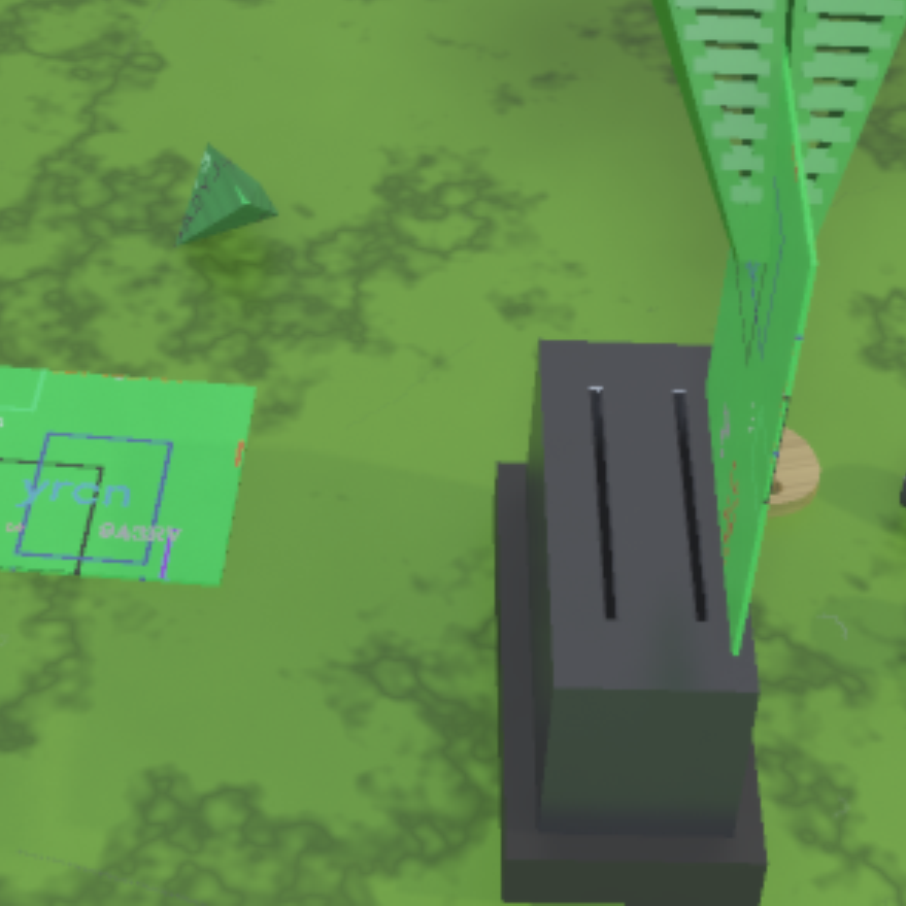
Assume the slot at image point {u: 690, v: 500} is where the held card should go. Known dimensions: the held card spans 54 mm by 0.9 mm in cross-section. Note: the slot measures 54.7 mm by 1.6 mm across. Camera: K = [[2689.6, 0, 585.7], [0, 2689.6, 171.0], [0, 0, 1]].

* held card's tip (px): (721, 515)
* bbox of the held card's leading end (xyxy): [706, 393, 737, 648]
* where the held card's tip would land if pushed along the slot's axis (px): (707, 605)

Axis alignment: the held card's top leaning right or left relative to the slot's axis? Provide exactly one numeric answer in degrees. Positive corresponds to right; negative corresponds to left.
+1

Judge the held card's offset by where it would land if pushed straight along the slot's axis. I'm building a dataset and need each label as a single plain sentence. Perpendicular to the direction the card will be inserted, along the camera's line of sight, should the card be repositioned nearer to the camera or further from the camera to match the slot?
It should be repositioned further from the camera.

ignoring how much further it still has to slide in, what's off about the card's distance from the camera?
it's too close

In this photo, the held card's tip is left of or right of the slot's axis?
right

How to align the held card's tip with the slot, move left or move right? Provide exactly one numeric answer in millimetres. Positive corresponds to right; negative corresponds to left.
-5

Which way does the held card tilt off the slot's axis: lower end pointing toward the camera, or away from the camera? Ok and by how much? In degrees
away, 6 deg

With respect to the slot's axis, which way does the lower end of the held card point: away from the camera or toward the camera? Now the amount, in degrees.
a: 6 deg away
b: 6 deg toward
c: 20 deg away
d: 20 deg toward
a
